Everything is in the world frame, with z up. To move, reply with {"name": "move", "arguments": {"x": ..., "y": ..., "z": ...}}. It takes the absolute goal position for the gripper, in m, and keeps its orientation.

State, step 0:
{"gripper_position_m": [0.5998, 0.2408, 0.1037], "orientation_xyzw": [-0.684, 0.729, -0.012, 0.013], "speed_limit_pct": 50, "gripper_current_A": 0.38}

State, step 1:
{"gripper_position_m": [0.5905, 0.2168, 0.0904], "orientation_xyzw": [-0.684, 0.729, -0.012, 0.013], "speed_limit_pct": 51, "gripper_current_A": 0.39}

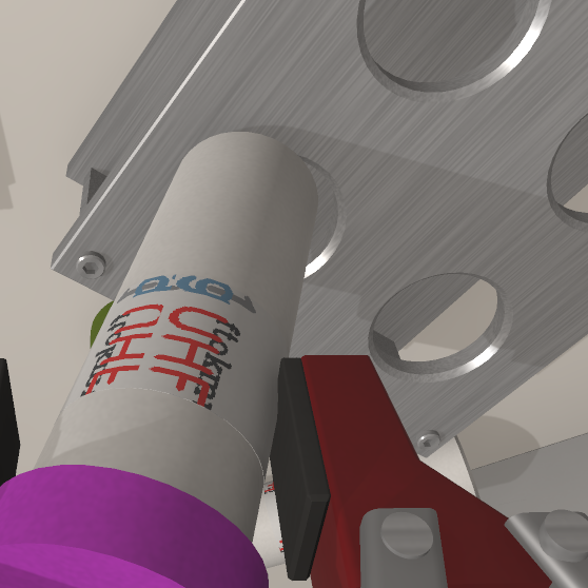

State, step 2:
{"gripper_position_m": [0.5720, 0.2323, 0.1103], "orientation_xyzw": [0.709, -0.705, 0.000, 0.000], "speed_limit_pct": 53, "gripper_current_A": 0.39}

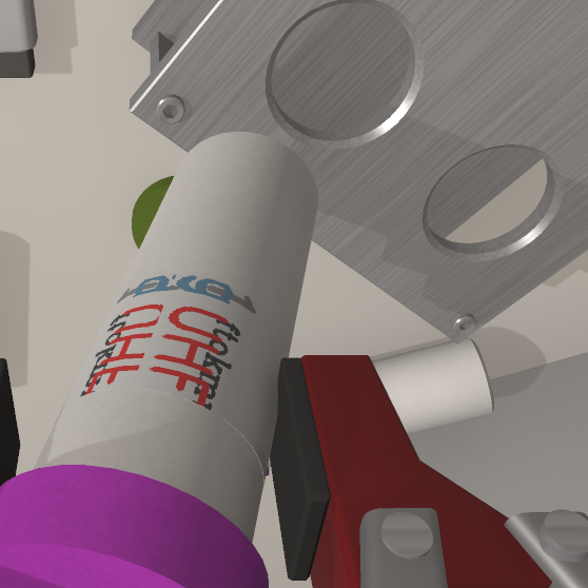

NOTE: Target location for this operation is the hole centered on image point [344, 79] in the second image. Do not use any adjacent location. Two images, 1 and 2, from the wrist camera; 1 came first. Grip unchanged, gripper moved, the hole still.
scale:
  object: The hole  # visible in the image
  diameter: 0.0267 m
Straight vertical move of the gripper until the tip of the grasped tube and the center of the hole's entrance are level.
{"name": "move", "arguments": {"x": 0.5720, "y": 0.2323, "z": 0.0873}}
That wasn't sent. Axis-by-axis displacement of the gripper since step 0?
[-0.0278, -0.0085, 0.0066]
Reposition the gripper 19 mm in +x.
{"name": "move", "arguments": {"x": 0.5910, "y": 0.2323, "z": 0.1103}}
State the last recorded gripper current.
0.39 A
